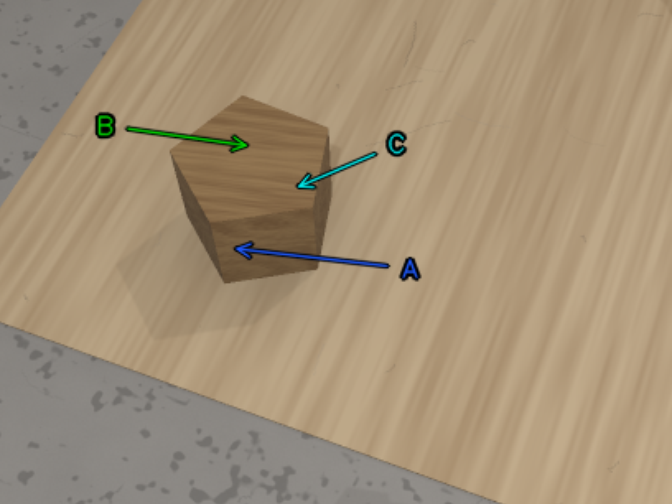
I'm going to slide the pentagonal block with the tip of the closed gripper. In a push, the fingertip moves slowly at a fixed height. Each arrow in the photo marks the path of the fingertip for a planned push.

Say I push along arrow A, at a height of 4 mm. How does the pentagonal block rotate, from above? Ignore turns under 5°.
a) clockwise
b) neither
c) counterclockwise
a
